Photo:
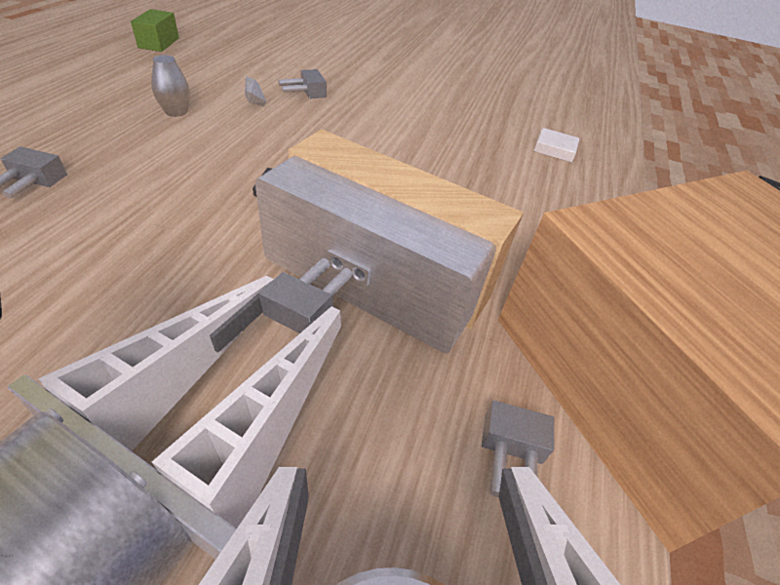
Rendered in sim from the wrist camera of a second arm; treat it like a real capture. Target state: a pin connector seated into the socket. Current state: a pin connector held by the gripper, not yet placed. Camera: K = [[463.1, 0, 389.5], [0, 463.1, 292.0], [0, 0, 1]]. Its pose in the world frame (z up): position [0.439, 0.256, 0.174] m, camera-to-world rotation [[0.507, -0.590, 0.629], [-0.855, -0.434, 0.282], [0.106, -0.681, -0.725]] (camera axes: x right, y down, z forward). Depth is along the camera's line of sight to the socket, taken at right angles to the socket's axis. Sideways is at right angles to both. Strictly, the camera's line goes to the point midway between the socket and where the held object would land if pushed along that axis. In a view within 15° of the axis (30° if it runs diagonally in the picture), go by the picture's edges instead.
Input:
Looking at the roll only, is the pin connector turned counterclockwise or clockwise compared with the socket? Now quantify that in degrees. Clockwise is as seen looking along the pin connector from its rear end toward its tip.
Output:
5° counterclockwise
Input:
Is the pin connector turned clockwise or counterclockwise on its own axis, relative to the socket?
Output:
counterclockwise
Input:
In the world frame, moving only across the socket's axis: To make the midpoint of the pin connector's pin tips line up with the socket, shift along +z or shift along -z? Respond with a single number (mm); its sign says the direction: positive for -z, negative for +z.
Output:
2.7
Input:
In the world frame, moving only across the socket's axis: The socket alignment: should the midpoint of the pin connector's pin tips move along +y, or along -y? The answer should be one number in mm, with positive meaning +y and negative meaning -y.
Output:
-2.7
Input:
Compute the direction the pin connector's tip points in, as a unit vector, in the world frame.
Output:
[1.00, 0.00, 0.00]
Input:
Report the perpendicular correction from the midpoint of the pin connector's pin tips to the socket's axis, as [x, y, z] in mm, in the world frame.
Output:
[0.0, -2.7, -2.7]
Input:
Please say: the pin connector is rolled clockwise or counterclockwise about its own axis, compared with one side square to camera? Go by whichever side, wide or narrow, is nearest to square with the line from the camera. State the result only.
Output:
counterclockwise
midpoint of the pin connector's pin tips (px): (336, 267)
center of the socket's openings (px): (347, 268)
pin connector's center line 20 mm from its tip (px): (308, 294)
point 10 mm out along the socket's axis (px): (334, 281)
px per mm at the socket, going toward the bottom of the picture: 2.2
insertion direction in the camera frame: [0.51, -0.59, 0.63]
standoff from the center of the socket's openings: 4.5 mm
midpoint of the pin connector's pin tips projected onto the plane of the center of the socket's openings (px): (342, 261)
